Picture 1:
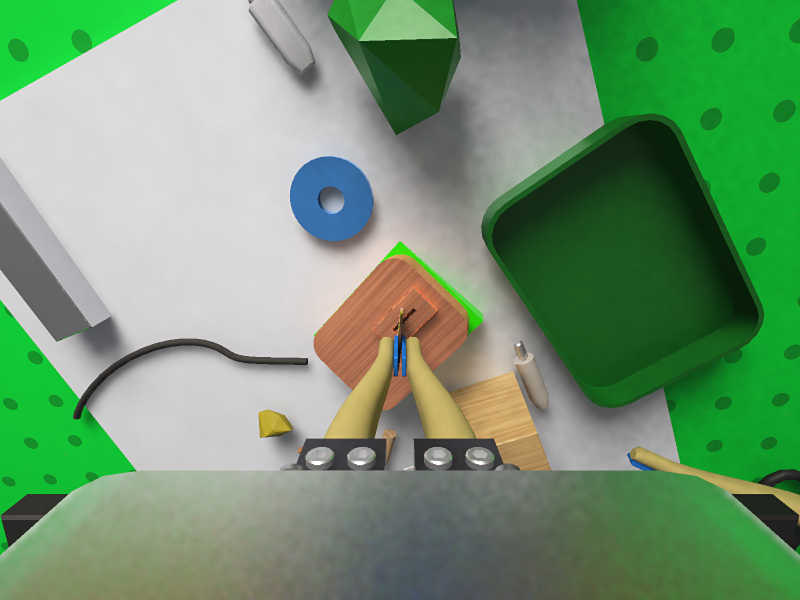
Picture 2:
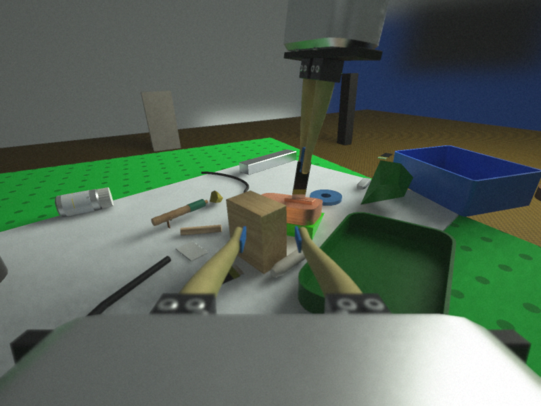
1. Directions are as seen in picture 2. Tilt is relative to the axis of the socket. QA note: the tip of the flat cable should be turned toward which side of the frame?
Right

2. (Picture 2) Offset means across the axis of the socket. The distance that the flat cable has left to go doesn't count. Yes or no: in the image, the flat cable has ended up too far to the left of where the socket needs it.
Yes

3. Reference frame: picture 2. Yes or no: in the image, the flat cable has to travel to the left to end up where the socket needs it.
No

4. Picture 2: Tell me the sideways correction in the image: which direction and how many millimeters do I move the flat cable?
Right, 2 mm

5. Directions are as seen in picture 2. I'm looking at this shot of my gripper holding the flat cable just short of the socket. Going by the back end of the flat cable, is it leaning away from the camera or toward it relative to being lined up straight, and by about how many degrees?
Toward the camera, 11°

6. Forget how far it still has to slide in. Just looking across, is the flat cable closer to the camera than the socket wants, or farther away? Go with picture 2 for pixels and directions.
farther away

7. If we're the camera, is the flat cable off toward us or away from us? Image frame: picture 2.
away from us

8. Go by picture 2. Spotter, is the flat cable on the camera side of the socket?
No

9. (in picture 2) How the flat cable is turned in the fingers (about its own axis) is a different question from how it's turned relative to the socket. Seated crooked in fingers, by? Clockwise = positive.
+6°

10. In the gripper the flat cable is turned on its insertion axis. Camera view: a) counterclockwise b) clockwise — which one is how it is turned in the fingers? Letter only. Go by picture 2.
b

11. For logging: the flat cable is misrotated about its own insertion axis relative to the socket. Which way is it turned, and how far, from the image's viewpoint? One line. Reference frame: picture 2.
counterclockwise 37 degrees

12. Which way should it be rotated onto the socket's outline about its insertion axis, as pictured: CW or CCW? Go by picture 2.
CW
